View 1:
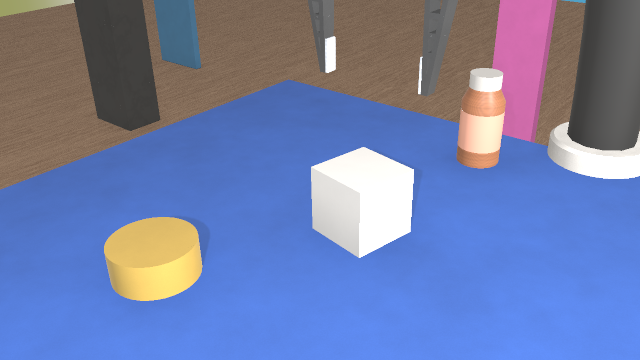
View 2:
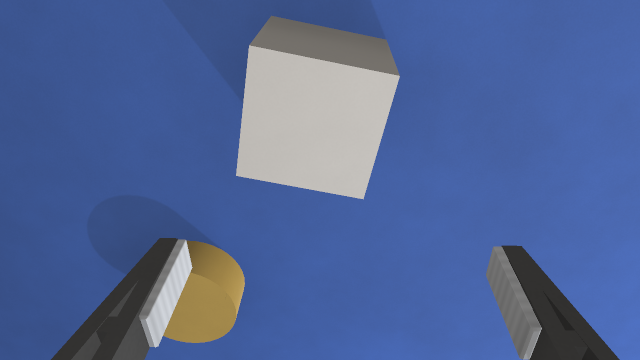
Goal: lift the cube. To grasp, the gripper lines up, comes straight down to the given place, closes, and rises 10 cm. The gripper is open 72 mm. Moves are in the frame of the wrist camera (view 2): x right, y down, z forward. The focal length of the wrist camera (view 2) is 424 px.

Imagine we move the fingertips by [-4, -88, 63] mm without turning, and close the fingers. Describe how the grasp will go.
The fingers miss it, and close on air.
